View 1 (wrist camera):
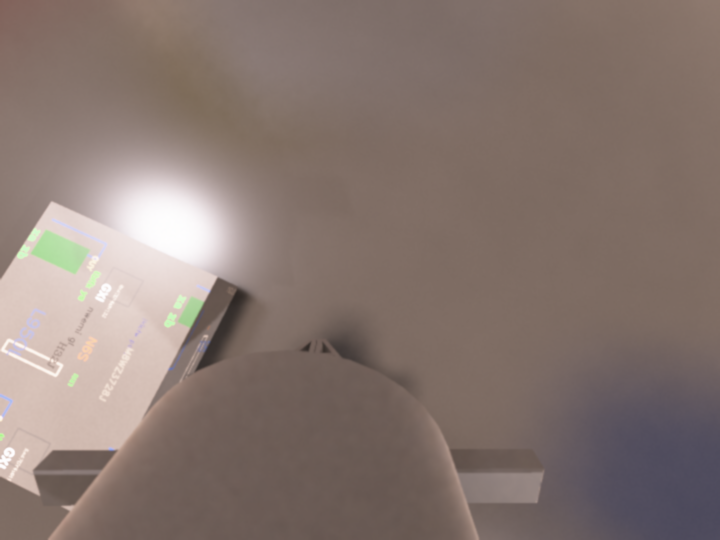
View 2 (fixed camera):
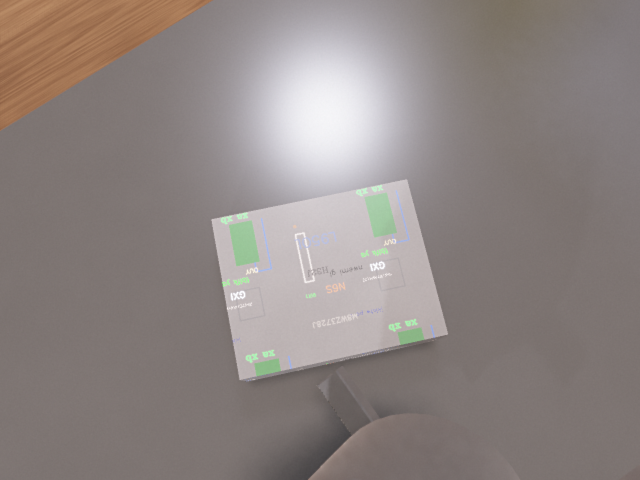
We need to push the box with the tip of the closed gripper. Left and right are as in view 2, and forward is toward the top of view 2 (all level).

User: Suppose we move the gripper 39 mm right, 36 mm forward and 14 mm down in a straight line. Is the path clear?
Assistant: Yes.
